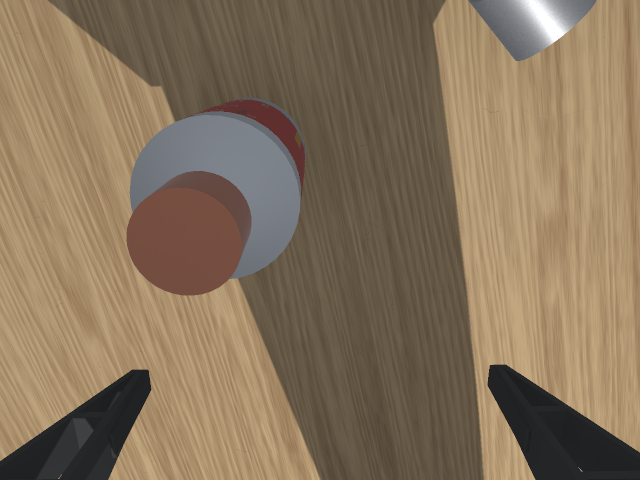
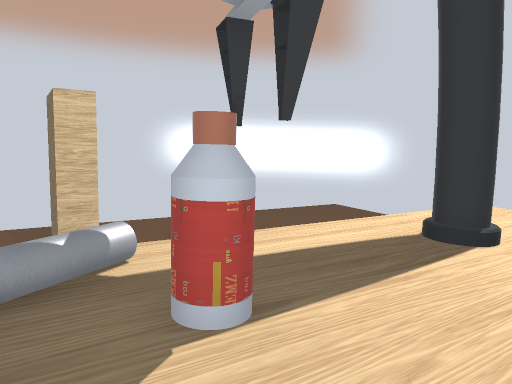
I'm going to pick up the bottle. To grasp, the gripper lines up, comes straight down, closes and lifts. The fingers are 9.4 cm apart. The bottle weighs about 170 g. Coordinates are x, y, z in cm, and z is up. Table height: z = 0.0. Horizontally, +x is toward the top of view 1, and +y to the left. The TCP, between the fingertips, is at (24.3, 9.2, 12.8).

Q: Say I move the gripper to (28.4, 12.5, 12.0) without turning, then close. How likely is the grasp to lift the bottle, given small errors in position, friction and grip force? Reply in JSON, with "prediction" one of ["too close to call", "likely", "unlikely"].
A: {"prediction": "likely"}

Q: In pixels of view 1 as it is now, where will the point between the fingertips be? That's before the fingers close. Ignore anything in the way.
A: (194, 230)
